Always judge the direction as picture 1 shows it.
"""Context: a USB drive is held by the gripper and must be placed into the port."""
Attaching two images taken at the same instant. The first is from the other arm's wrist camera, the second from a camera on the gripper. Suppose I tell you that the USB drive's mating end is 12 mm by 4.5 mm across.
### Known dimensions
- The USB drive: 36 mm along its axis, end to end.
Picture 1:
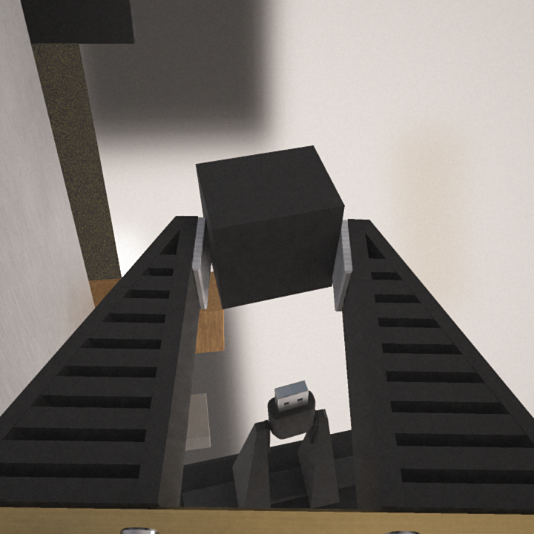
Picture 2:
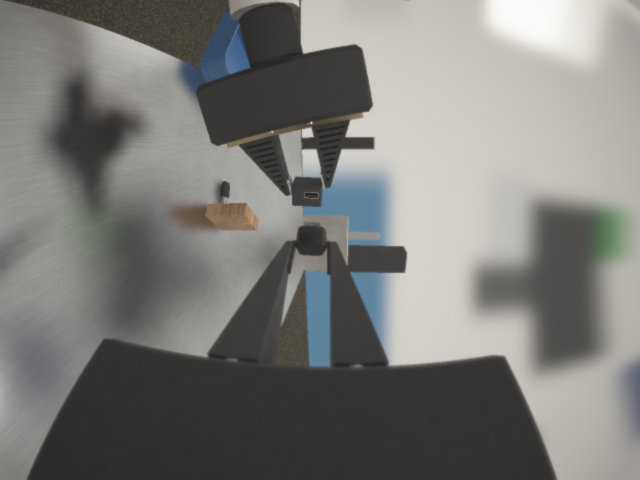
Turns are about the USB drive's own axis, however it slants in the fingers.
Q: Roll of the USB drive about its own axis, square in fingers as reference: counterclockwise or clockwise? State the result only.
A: Counterclockwise

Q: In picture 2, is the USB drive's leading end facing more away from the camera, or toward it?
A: Away
